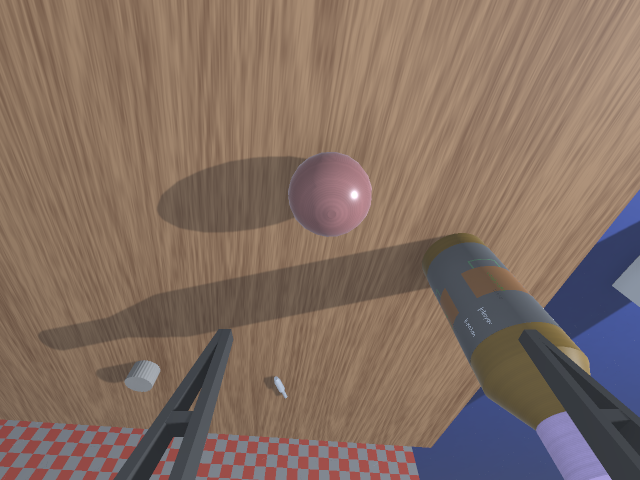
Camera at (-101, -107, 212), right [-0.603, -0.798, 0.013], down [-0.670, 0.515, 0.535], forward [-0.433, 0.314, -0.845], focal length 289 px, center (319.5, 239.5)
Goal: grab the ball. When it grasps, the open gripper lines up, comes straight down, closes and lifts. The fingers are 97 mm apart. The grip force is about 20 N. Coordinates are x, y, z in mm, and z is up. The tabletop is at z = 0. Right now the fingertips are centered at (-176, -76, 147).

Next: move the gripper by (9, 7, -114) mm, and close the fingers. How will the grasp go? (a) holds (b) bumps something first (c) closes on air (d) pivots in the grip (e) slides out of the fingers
a

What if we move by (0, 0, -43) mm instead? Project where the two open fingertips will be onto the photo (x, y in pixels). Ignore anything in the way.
(255, 258) and (465, 259)

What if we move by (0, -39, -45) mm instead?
(322, 209) and (549, 212)

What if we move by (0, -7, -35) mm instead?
(264, 261) and (489, 262)

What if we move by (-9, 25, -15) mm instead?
(214, 341) and (445, 341)

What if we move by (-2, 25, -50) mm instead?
(225, 277) and (414, 278)

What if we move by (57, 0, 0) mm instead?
(61, 210) and (452, 214)

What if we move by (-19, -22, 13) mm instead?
(319, 372) and (637, 372)

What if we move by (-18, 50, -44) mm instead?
(210, 324) and (389, 324)
